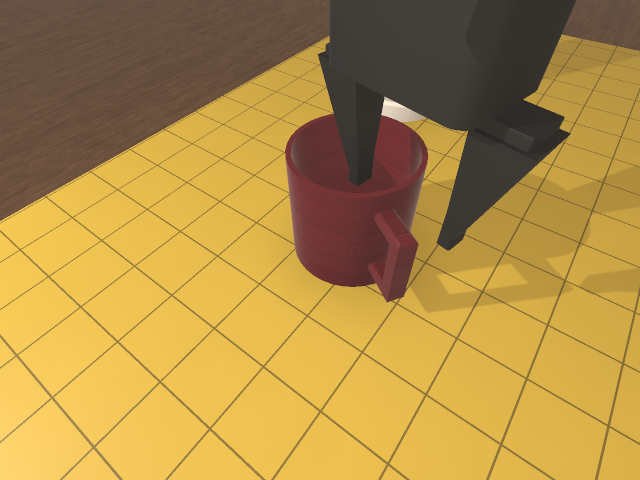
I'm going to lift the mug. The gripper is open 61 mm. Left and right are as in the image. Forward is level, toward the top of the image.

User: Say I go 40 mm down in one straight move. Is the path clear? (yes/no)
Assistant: yes
